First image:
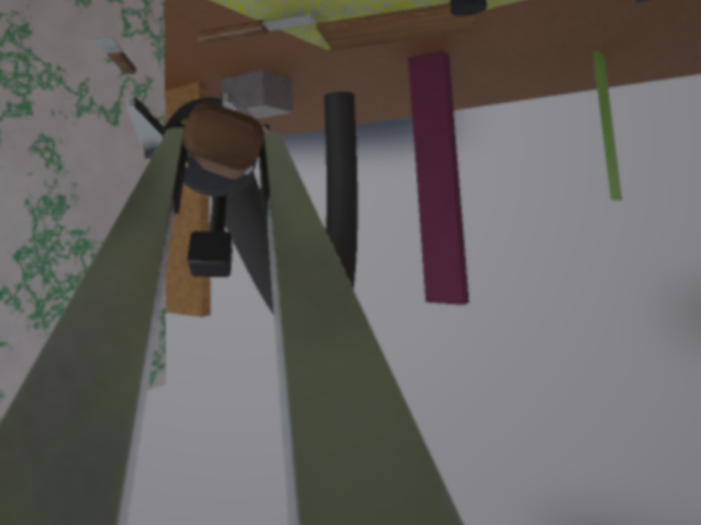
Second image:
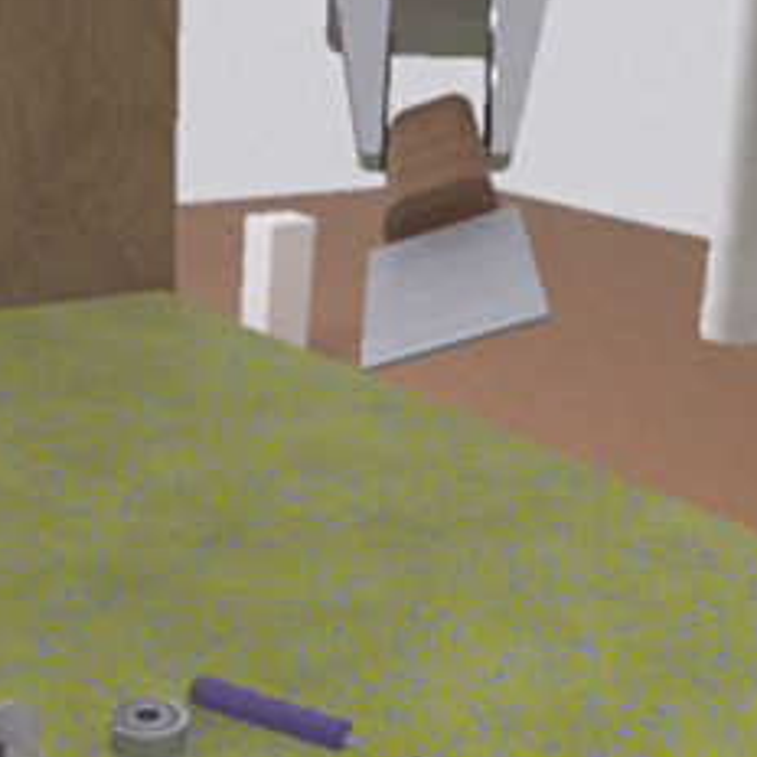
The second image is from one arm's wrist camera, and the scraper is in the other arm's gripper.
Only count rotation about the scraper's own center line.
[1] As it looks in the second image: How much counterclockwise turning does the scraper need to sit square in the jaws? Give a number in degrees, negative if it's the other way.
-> -18

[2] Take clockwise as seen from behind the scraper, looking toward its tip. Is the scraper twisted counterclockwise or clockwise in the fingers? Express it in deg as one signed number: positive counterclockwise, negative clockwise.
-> -18
